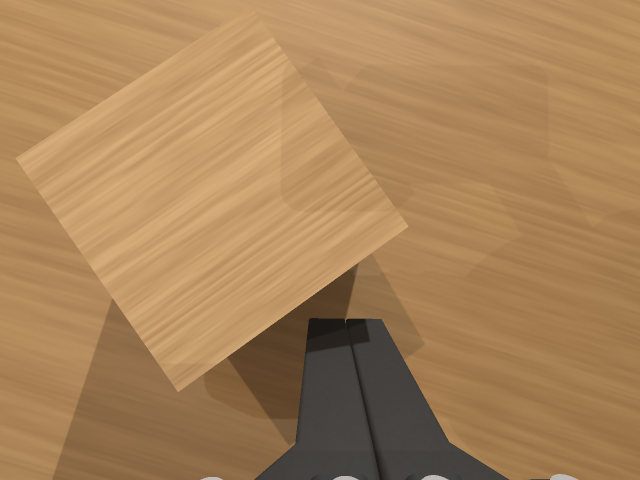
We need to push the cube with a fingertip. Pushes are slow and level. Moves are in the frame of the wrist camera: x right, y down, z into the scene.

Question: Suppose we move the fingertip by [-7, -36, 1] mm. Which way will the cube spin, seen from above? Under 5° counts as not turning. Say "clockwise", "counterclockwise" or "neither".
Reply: counterclockwise

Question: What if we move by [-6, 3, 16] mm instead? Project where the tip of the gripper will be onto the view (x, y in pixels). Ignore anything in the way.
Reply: [321, 353]

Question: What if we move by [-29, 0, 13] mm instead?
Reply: [241, 347]
